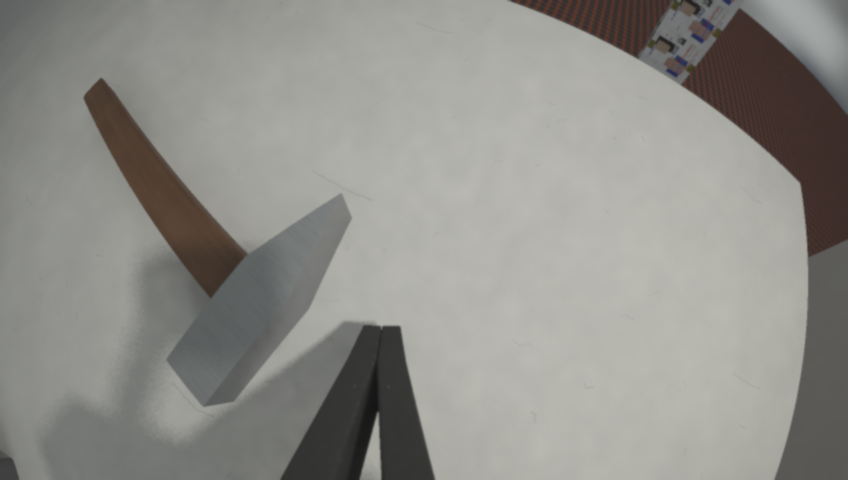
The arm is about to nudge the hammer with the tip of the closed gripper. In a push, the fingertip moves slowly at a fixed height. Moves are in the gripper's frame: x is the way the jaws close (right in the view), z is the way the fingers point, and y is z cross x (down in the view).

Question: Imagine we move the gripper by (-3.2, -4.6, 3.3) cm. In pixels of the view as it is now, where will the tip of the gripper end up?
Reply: (301, 189)

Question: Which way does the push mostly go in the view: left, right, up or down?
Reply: up

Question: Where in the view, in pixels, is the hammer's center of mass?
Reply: (228, 284)

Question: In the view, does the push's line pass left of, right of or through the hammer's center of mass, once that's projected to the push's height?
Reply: Right of it

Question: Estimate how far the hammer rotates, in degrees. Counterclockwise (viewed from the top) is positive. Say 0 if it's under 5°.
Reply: 24

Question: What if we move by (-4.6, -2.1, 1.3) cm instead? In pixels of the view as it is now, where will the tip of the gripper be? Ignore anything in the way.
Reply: (254, 270)

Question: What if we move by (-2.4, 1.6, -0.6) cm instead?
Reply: (313, 395)

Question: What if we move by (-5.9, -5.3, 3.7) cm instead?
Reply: (241, 171)
